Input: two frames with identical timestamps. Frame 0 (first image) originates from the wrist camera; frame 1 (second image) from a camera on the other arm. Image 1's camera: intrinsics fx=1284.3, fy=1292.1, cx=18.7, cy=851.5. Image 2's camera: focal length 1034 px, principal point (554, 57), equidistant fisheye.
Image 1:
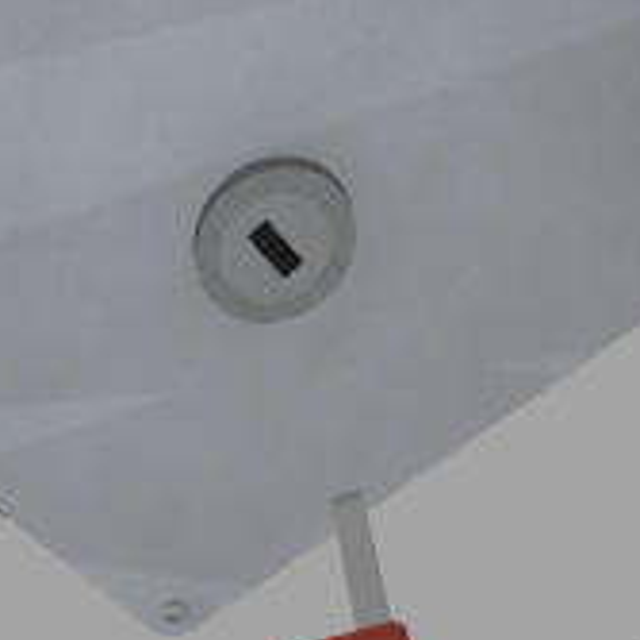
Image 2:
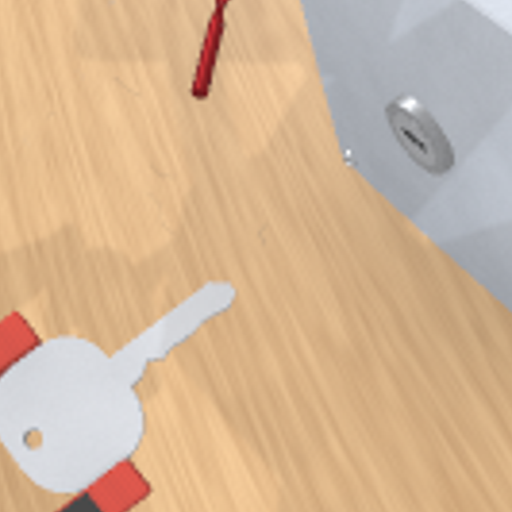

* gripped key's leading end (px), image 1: (347, 502)
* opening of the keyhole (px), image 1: (275, 249)
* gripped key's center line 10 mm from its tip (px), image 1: (363, 574)
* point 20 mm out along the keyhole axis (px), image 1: (293, 345)
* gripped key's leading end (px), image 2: (232, 288)
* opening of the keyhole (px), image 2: (414, 139)
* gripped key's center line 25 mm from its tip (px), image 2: (134, 363)
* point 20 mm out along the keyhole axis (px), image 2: (341, 195)
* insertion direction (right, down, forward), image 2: [0.70, -0.54, 0.47]
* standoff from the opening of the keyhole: 0.0492 m
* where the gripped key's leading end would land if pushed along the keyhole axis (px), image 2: (416, 147)
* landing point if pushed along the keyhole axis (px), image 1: (290, 232)
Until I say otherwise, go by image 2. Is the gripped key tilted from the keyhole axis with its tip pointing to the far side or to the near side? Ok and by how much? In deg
0.0°
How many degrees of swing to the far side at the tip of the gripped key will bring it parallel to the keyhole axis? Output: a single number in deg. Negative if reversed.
0.0
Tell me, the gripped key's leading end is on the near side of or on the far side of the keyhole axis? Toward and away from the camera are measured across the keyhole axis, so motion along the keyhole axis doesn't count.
far side
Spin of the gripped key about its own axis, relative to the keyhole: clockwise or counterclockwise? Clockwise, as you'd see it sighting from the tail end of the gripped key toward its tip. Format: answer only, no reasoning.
clockwise
